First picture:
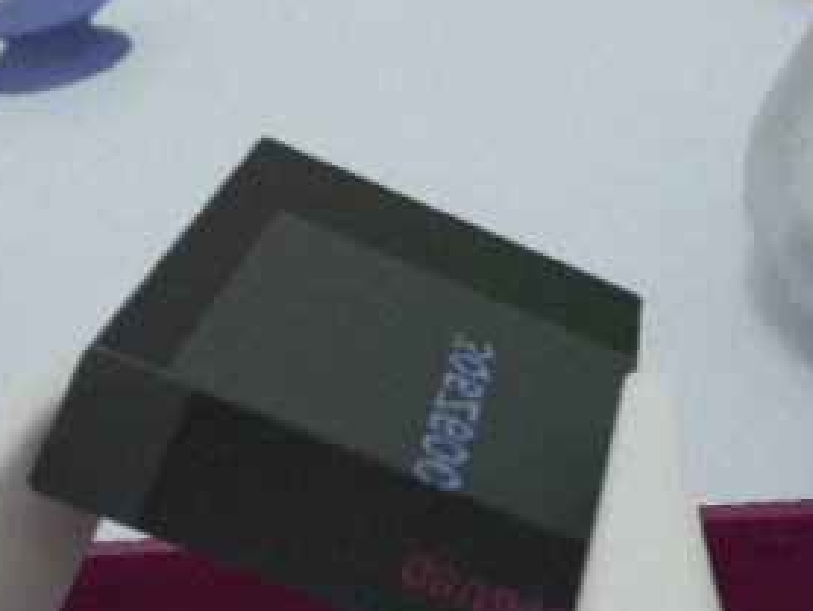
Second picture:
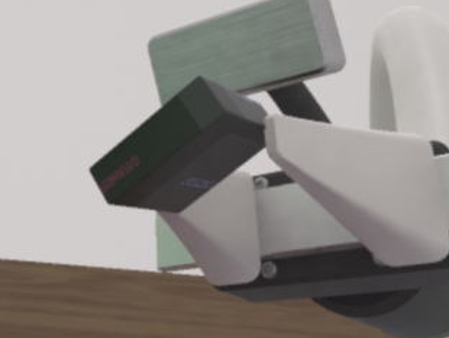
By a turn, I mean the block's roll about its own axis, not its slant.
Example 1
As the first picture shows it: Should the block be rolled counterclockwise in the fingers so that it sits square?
yes
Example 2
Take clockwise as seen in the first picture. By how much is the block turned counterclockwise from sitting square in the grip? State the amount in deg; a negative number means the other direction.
-26
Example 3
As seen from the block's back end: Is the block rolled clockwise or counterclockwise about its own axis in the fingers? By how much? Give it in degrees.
26 degrees clockwise
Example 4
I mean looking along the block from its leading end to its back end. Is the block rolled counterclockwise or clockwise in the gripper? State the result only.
counterclockwise
